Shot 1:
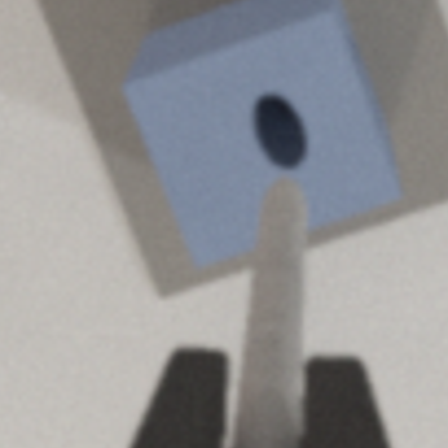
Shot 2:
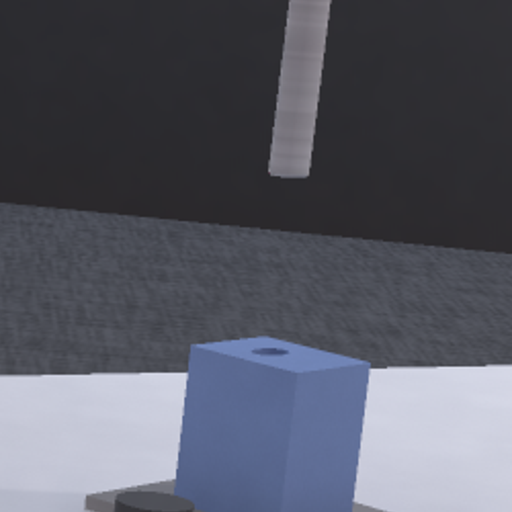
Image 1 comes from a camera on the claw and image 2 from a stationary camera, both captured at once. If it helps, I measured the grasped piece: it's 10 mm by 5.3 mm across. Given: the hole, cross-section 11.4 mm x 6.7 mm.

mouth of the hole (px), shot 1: (279, 131)
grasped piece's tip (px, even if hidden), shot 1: (283, 217)
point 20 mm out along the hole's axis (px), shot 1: (277, 171)
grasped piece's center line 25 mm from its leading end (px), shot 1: (277, 291)
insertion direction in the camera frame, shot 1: [0.06, -0.24, 0.97]
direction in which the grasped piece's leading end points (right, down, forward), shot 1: [0.08, -0.24, 0.97]
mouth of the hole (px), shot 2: (270, 351)
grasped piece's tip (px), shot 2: (288, 175)
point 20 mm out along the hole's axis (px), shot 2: (280, 265)
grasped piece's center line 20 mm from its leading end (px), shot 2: (299, 87)
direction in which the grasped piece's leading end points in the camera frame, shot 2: [-0.12, 0.98, 0.19]
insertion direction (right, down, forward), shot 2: [-0.11, 0.98, 0.17]
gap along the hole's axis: 40 mm
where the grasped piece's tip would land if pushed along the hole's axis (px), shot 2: (267, 351)
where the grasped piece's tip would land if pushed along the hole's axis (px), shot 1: (286, 130)
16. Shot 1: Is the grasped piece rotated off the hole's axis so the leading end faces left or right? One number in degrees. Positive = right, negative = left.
1
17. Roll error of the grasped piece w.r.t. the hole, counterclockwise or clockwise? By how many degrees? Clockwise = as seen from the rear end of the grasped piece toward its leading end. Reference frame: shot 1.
23° clockwise
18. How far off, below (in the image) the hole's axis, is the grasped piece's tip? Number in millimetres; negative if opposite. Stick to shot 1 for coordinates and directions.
0
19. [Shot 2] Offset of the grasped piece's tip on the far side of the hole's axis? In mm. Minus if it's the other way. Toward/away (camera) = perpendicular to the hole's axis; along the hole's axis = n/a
1
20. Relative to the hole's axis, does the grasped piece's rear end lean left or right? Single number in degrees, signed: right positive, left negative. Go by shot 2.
0
